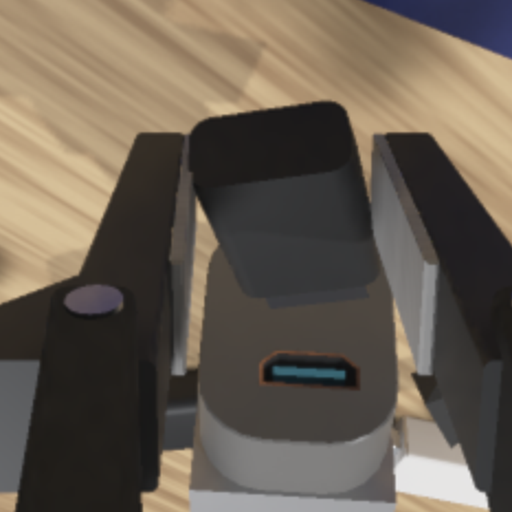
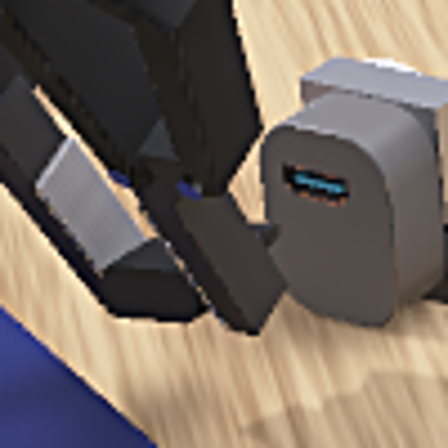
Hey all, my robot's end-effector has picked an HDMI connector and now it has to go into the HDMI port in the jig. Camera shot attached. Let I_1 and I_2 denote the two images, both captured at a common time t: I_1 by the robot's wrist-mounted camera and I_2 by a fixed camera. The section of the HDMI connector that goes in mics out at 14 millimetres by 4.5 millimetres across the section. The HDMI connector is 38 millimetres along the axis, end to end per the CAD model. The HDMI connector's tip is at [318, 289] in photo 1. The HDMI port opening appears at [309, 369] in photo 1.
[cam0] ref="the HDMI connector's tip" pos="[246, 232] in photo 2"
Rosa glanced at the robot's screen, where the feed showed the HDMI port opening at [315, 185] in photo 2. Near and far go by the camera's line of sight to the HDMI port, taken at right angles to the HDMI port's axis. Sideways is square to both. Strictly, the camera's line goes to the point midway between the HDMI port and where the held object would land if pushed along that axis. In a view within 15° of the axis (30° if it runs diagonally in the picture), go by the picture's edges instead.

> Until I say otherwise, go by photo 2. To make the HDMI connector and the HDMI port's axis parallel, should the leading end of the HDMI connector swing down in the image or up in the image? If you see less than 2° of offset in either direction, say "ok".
ok

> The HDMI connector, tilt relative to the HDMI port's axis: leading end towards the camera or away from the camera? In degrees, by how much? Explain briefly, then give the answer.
If it were straight, the HDMI connector would be seen about 48° from end-on
It's seen about 32° from end-on
Its back end leans 48 - 32 = 16° towards the camera, so its leading end points away from the camera
Answer: 16° away

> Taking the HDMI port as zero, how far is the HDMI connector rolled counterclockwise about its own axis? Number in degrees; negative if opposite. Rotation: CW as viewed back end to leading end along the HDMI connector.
4
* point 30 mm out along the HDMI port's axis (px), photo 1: [321, 251]
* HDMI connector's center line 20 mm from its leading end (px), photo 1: [294, 220]
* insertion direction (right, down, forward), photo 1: [0.00, 0.74, 0.68]
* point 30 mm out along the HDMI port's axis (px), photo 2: [216, 251]
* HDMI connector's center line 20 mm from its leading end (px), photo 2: [195, 264]
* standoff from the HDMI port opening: 21.1 mm
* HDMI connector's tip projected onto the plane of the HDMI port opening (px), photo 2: [315, 185]
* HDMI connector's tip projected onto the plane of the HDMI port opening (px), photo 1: [310, 369]
